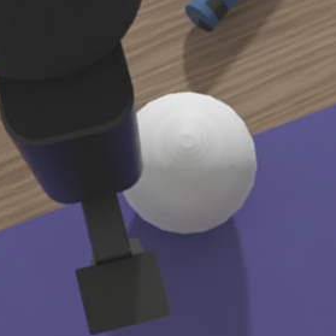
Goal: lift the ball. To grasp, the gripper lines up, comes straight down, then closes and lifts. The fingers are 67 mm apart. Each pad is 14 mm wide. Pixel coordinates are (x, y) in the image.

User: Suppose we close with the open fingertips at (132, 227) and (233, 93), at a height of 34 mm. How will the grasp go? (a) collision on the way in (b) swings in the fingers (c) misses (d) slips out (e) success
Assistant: e
